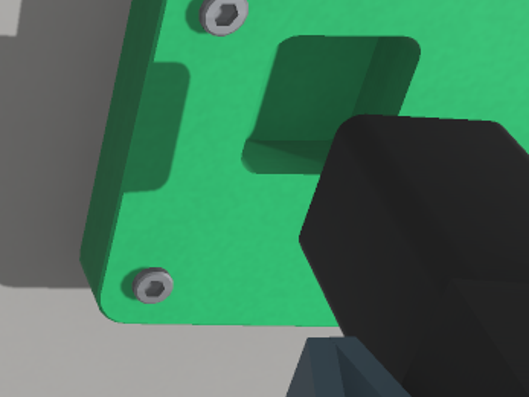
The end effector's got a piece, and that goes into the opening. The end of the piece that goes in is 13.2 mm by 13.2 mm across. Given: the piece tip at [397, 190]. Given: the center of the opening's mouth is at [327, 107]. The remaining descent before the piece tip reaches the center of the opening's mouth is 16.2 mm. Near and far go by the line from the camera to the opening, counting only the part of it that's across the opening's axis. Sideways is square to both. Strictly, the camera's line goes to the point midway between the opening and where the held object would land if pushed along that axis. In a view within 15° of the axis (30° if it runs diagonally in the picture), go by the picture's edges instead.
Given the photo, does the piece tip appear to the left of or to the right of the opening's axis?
Left
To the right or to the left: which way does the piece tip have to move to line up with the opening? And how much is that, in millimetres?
0.7 mm right
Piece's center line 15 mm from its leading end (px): [461, 284]
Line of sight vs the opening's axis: 33°
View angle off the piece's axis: 34°
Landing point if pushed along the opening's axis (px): [324, 115]
